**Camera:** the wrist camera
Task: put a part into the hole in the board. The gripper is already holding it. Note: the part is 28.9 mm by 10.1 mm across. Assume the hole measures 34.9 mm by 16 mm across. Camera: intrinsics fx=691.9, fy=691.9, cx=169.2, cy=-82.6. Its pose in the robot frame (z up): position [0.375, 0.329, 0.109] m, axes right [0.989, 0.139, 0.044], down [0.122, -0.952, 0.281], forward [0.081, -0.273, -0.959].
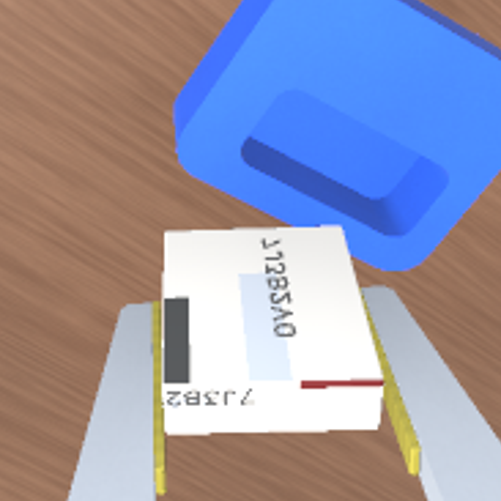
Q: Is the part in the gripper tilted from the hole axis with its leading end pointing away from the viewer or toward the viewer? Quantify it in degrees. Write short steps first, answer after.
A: If it were straight, the part would be seen about 43° from end-on
It's seen about 49° from end-on
Its rear end leans 49 - 43 = 6° away from the viewer, so its leading end points toward the viewer
So: toward, 6°

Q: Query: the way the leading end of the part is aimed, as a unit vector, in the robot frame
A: [0.03, 0.13, -0.99]

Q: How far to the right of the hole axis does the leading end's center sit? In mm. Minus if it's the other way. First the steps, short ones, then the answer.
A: Leading end at x=252, y=249, hole at x=346, y=166
Gap along the axis ≈ 3.5 mm
Pushed straight in, it lands at x=249, y=234
Its miss has a component of 113.1 px to the left
Scale that way ≈ 5.95 px/mm
Offset = 113.1 / 5.95 = 19.0 mm
So: -19.0

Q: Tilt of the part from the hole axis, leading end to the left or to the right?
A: right

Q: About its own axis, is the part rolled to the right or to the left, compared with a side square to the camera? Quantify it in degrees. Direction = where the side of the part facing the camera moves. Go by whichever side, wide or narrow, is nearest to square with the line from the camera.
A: right, 5°

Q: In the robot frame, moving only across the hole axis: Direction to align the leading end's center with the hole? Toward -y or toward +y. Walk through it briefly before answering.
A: Move to the right ≈ 19.0 mm, along [0.90, 0.44, 0.00]
Move away from the viewer ≈ -7.6 mm, along [0.44, -0.90, 0.00]
y: 19.0 × 0.44 + -7.6 × -0.9 = 15.2 mm
So: +y

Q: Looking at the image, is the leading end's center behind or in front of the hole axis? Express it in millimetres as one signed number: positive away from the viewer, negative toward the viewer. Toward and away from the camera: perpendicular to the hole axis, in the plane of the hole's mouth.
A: 7.6

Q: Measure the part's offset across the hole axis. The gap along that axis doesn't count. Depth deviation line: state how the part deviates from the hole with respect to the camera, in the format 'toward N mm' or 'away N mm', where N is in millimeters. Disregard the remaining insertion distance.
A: away 7.6 mm

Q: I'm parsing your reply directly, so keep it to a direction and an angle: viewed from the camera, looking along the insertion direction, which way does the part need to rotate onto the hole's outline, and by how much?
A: clockwise 35°

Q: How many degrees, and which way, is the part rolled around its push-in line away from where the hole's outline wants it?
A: 35° counterclockwise.

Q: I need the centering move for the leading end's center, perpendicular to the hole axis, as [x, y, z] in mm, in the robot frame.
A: [13.7, 15.2, 0.0]

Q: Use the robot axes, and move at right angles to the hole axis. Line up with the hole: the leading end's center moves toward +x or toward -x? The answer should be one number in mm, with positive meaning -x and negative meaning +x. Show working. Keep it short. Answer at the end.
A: Move to the right ≈ 19.0 mm, along [0.90, 0.44, 0.00]
Move away from the viewer ≈ -7.6 mm, along [0.44, -0.90, 0.00]
x: 19.0 × 0.9 + -7.6 × 0.44 = 13.8 mm
So: -13.8
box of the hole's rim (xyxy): [232, 82, 457, 243]
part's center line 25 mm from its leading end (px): x=272, y=407
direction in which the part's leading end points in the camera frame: [0.01, -0.39, 0.92]
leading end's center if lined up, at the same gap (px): x=352, y=179
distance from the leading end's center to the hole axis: 20.5 mm
